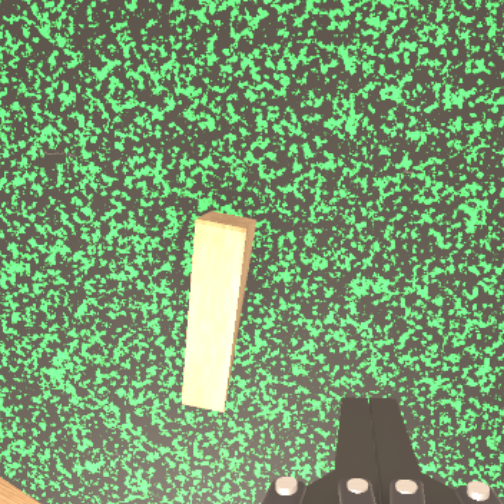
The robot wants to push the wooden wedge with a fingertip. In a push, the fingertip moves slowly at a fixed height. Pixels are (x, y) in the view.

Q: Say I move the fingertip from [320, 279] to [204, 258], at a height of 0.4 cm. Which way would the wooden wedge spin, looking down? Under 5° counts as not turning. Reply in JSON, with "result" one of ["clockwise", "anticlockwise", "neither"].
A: {"result": "anticlockwise"}
